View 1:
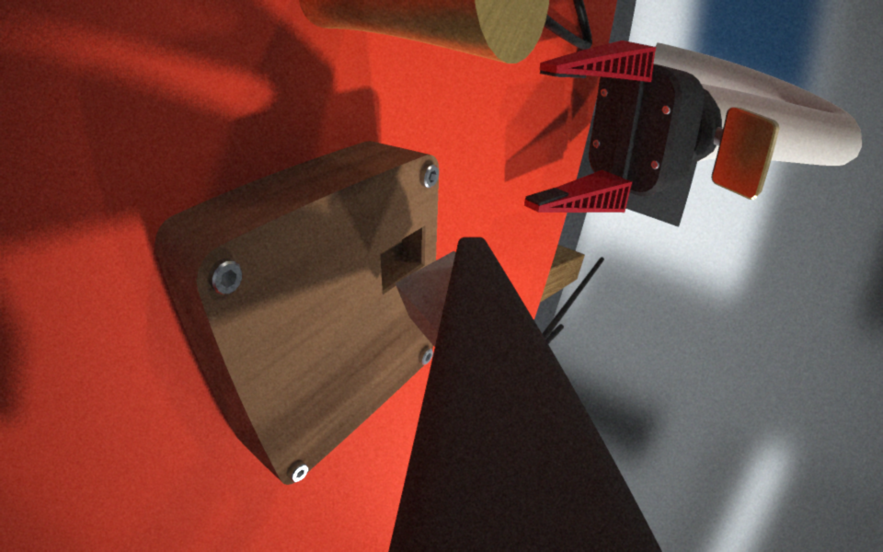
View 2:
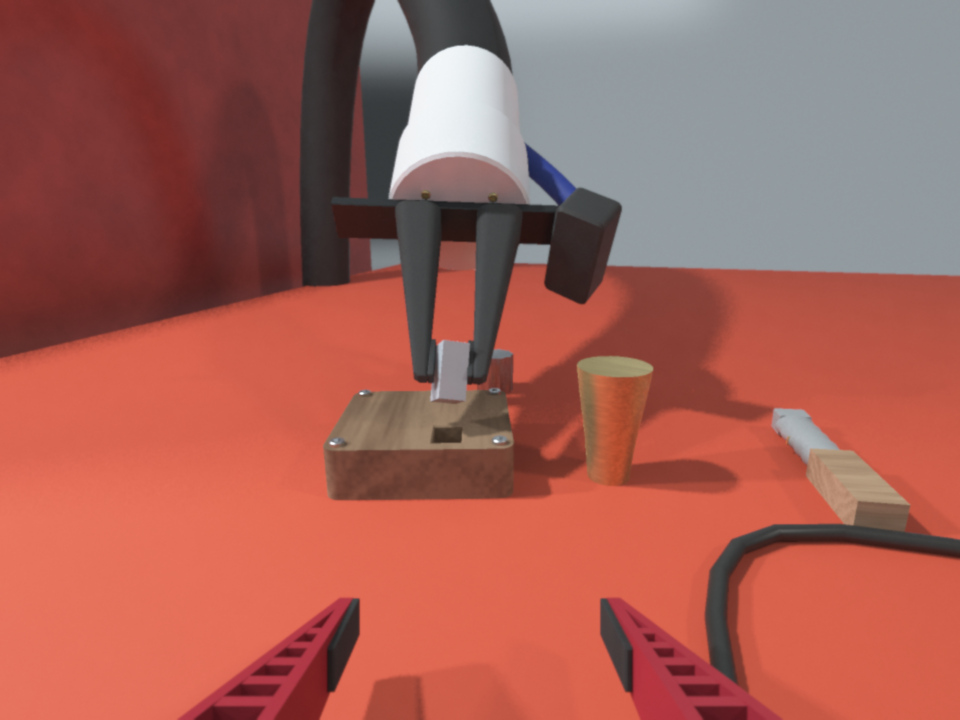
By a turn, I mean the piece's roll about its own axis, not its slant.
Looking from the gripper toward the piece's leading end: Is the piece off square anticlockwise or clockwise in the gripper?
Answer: anticlockwise

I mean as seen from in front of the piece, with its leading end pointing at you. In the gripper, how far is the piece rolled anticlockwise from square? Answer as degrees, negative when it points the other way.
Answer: -15
